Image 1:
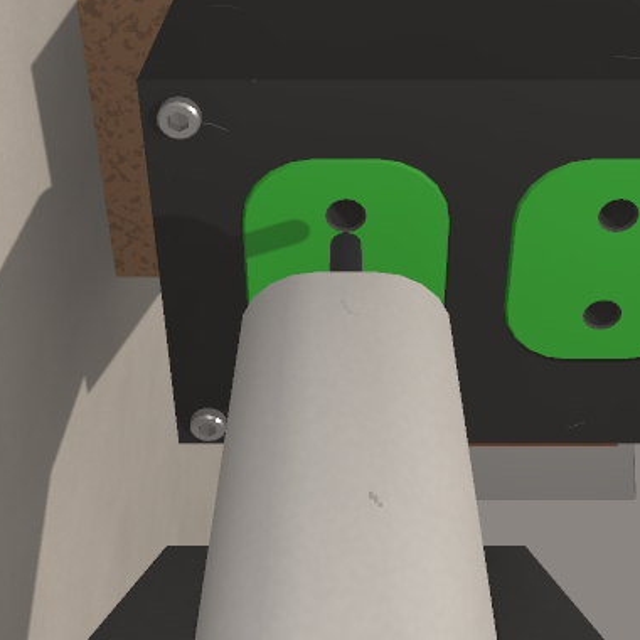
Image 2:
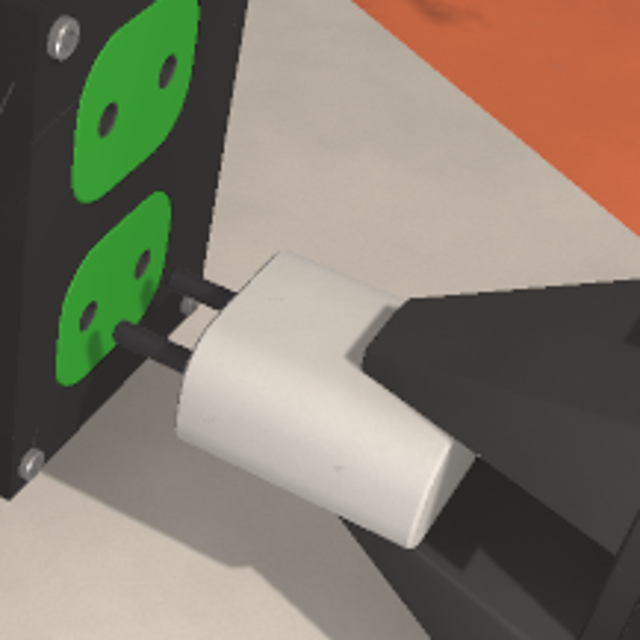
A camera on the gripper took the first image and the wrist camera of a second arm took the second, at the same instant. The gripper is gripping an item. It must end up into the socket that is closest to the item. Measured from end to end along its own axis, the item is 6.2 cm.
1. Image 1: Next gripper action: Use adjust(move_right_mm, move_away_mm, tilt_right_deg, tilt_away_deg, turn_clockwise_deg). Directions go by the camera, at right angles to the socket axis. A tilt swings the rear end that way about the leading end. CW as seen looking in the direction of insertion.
adjust(0.0, 0.0, 0, 0, 0)
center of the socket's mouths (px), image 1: (345, 267)
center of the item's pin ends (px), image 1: (345, 295)
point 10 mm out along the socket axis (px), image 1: (345, 314)
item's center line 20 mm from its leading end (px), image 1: (345, 406)
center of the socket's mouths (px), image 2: (115, 289)
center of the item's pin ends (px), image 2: (145, 302)
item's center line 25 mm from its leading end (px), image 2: (267, 358)
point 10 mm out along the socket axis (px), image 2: (163, 311)
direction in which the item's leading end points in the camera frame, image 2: [-0.84, -0.43, 0.33]
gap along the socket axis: 6.1 mm
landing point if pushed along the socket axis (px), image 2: (116, 289)
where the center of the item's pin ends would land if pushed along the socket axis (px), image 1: (345, 267)
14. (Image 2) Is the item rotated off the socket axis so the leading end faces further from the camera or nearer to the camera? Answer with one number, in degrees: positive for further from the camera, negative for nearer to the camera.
+0.1
